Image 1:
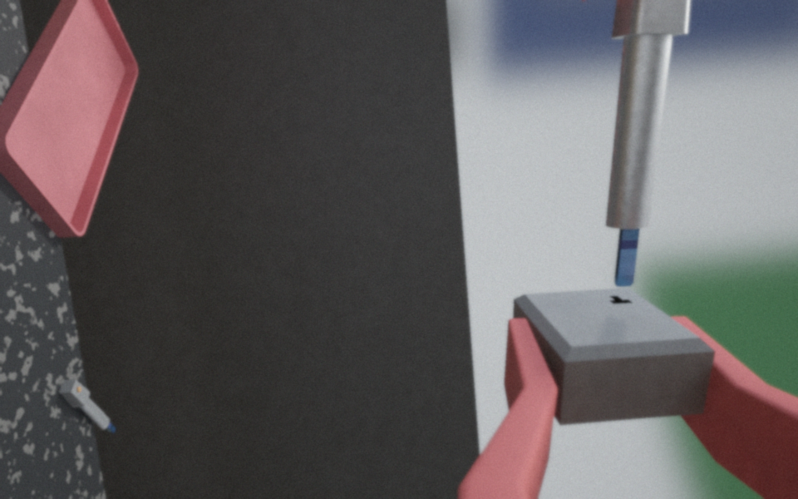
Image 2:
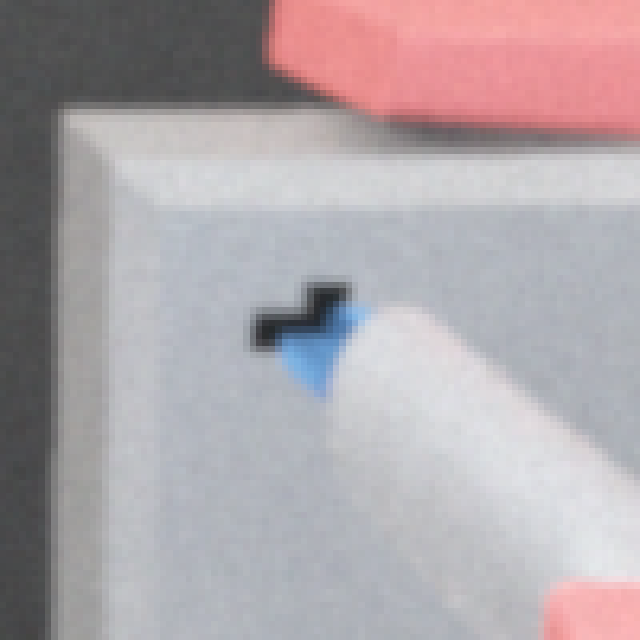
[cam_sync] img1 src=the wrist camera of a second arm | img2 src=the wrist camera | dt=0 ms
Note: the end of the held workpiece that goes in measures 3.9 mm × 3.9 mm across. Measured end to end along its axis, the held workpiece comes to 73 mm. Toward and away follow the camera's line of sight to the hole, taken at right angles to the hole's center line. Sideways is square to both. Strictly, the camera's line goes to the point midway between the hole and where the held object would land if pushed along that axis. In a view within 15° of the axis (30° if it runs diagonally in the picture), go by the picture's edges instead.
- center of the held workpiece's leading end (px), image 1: x=620, y=284
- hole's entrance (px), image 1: x=618, y=299
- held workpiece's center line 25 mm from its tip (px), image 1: x=632, y=176
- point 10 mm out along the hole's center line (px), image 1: x=622, y=258
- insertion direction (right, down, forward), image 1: [0.02, 0.96, 0.29]
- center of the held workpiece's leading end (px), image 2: x=319, y=345
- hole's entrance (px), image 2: x=300, y=331
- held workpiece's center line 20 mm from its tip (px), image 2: x=434, y=450
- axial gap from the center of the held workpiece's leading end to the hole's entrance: 3.8 mm
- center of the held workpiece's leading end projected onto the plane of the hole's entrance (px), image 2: x=300, y=328
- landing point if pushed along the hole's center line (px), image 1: x=618, y=299
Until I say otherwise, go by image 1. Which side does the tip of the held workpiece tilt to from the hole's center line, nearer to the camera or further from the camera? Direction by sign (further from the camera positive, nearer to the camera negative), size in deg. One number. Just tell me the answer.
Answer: -0.1
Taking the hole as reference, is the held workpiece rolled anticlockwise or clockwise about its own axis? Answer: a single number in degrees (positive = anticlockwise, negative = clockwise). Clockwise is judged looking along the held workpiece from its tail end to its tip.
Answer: 0.0
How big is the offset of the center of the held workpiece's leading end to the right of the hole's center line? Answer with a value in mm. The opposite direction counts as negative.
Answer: 0.2
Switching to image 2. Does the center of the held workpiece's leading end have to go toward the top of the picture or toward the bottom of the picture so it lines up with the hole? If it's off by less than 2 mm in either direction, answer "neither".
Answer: neither
